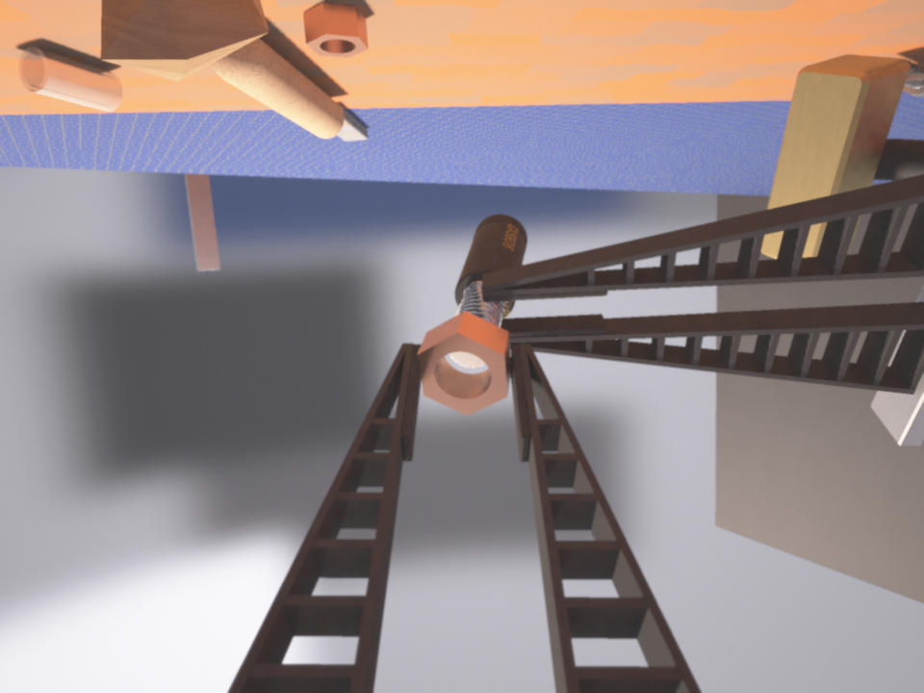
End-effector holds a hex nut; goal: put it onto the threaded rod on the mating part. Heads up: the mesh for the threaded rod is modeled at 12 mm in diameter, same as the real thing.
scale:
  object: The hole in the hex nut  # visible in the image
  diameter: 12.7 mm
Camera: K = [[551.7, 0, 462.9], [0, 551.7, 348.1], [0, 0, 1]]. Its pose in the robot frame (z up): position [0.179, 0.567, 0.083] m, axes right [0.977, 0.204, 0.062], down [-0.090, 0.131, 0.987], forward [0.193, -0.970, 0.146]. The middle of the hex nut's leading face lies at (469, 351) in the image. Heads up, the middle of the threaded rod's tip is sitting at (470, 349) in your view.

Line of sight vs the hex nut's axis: 33°
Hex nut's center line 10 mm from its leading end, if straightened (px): (462, 378)
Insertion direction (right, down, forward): [0.18, -0.60, 0.78]
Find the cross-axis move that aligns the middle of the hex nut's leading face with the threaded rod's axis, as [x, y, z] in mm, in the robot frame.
[0.0, -0.1, 0.1]
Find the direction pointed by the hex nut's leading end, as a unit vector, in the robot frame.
[0.36, -0.85, -0.39]
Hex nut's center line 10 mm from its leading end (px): (462, 375)
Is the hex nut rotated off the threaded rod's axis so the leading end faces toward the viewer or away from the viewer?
Away
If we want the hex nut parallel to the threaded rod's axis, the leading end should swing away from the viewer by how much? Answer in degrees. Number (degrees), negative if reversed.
-5
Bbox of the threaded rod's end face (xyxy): [446, 329, 494, 368]
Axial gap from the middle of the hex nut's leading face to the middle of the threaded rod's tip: 1 mm
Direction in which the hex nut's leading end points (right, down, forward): [0.16, -0.53, 0.84]
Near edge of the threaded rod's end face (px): (475, 330)
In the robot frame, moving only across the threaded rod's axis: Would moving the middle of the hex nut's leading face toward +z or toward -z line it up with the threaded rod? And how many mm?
0 mm
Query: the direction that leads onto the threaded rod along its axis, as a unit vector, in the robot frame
[0.38, -0.80, -0.46]
